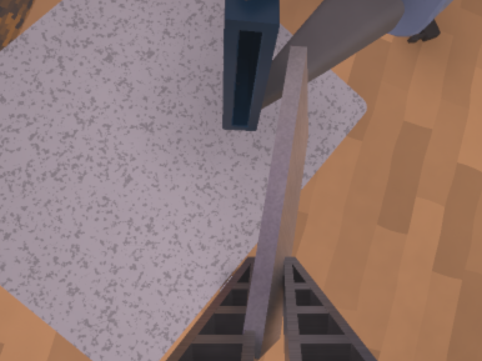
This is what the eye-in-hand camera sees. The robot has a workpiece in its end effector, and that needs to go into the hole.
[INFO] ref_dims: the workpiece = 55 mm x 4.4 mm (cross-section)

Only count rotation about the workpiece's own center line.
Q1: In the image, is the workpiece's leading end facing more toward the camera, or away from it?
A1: Away

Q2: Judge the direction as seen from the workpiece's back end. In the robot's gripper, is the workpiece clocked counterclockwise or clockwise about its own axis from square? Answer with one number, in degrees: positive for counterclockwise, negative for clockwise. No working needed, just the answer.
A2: 6

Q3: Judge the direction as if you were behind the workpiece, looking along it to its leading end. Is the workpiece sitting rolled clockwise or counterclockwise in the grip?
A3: Counterclockwise

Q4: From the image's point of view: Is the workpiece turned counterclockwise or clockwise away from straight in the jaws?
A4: Counterclockwise

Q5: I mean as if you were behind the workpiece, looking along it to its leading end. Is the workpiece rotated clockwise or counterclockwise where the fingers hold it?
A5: Counterclockwise
